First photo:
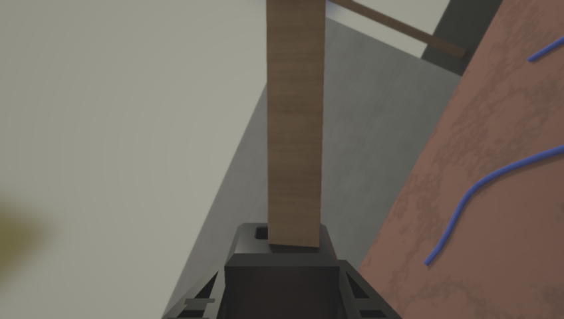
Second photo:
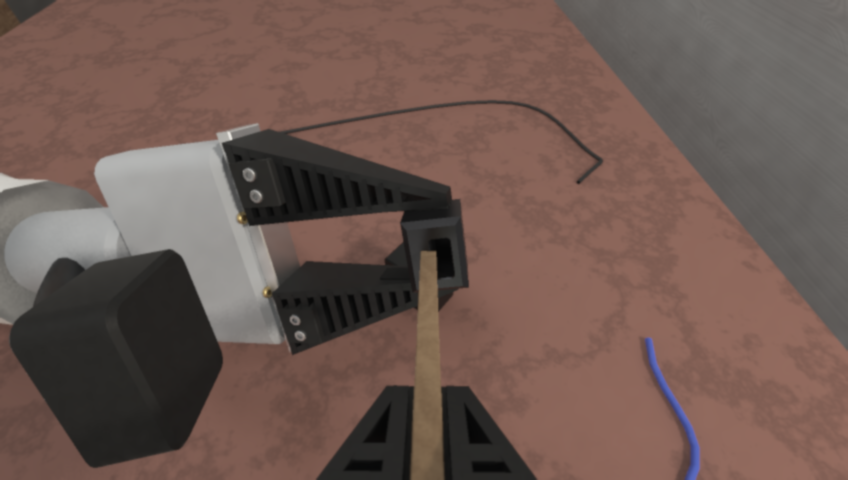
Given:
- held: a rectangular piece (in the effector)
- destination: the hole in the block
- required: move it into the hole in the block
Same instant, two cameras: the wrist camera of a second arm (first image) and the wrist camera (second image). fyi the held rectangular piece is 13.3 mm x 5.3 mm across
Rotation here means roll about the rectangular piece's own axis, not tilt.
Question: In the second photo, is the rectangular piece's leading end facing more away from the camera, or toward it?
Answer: Away
